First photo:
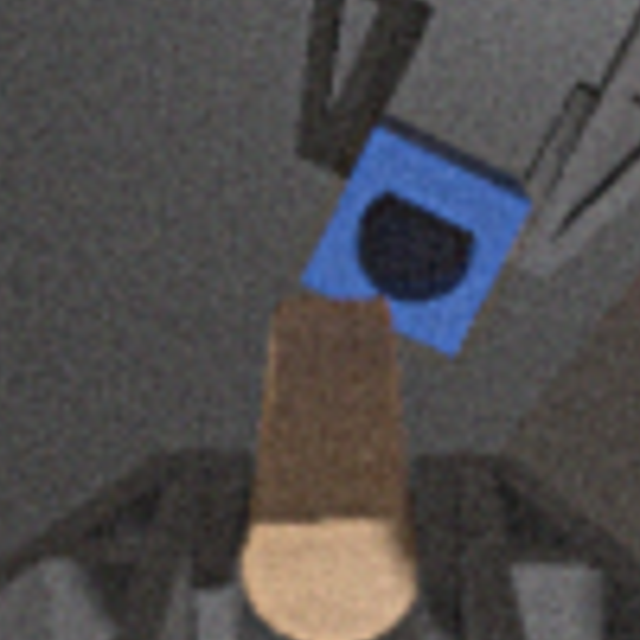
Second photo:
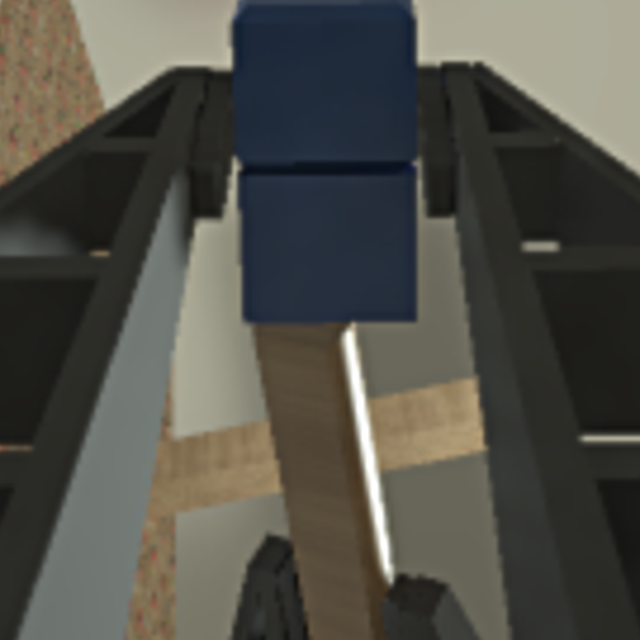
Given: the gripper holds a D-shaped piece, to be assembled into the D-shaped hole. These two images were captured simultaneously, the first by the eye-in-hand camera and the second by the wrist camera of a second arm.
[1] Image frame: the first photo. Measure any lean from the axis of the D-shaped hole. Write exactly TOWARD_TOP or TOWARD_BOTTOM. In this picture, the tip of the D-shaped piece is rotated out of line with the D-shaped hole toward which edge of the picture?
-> TOWARD_TOP
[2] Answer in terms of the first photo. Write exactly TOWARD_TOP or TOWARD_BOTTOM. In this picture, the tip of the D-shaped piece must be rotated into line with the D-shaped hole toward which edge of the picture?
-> TOWARD_BOTTOM
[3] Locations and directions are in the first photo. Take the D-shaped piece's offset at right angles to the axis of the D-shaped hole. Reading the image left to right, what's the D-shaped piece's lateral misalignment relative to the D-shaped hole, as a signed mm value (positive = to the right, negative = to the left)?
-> -6.4 mm
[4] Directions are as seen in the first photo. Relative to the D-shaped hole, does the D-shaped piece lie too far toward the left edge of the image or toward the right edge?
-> It lies too far toward the left edge.
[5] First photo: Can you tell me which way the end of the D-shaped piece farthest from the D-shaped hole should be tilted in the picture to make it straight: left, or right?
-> Left
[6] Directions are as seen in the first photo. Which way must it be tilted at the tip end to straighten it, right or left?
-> right
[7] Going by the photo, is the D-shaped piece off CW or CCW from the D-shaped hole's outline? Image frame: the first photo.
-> It's off 27° CCW.
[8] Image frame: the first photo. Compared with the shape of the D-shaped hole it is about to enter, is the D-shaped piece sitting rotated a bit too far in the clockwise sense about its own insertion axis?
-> No
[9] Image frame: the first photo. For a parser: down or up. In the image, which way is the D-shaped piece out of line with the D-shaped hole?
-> down
